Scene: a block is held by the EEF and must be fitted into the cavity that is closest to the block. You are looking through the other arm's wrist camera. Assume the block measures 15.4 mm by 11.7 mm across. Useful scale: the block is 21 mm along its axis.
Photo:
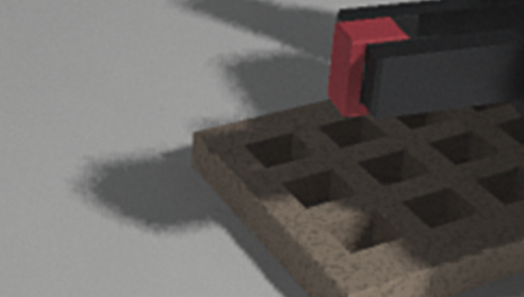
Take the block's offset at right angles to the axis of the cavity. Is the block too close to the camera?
Yes.
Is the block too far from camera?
No
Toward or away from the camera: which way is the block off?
Toward the camera
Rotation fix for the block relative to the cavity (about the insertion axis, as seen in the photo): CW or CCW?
CCW
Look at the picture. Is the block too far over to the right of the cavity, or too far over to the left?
left
